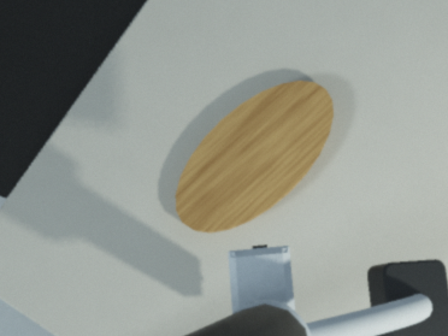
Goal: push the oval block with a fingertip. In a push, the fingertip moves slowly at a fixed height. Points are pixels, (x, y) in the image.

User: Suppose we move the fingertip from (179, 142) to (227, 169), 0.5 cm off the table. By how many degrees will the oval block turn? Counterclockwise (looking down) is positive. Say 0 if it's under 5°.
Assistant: 21
